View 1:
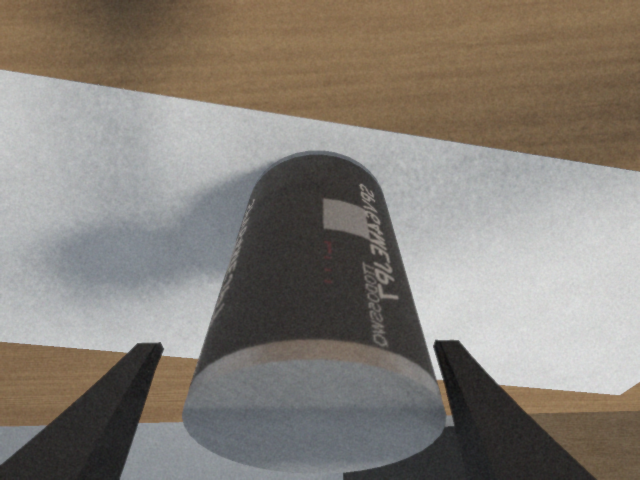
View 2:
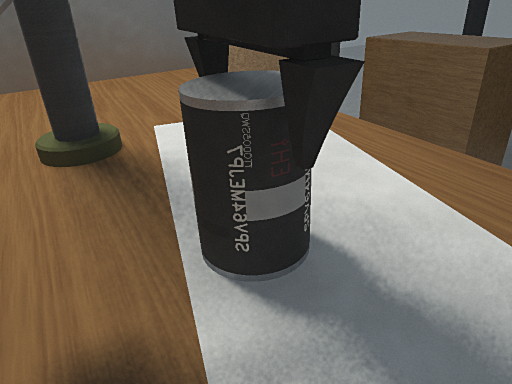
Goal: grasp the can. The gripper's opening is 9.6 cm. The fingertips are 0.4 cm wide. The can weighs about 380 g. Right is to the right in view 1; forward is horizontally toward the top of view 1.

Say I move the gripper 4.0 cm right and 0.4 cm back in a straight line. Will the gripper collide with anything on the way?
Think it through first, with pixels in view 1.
Path of the gripper's tip: [297, 343] to [408, 349]
Height above the table: 8.2 cm to 8.2 cm
After 1.8 cm, a finger hits the can at [214, 350].
Answer: Yes
